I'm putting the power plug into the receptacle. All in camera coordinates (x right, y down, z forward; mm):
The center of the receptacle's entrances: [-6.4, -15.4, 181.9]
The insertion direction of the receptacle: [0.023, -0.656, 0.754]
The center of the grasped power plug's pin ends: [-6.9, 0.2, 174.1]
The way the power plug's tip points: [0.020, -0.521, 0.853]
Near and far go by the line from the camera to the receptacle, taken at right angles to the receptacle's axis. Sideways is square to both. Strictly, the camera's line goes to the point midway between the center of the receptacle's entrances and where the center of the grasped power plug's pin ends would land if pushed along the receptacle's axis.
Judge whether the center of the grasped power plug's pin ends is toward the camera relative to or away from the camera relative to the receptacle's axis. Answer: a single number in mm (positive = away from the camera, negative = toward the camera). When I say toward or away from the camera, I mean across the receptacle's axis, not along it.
+6.6
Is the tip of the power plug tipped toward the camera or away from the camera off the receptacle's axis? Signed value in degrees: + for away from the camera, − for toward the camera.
+10
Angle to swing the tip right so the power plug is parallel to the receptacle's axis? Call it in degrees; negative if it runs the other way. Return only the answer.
-1
